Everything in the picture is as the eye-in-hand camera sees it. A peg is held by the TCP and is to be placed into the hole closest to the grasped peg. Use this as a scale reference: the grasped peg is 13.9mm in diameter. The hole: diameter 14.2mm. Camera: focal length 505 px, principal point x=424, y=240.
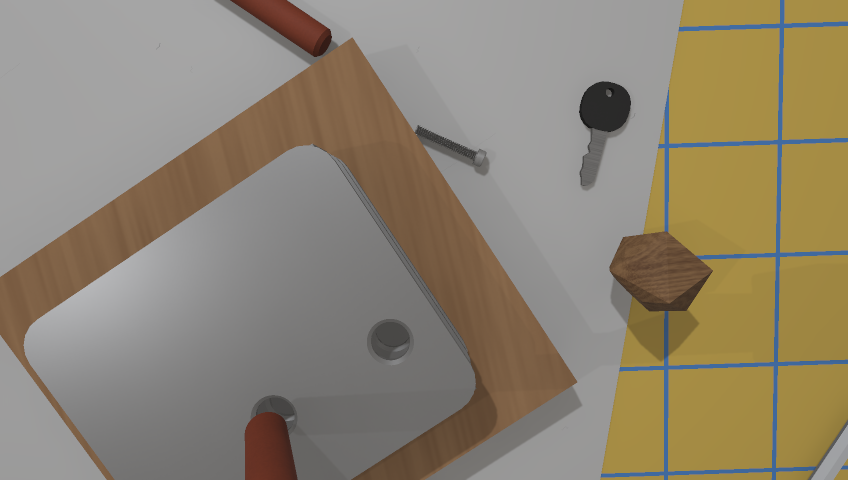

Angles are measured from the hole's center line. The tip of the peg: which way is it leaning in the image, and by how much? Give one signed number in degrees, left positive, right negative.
19°
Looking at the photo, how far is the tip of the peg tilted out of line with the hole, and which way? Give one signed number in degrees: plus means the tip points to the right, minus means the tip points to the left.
-19°
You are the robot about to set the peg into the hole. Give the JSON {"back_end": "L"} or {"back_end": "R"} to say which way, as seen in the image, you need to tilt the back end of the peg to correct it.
{"back_end": "L"}
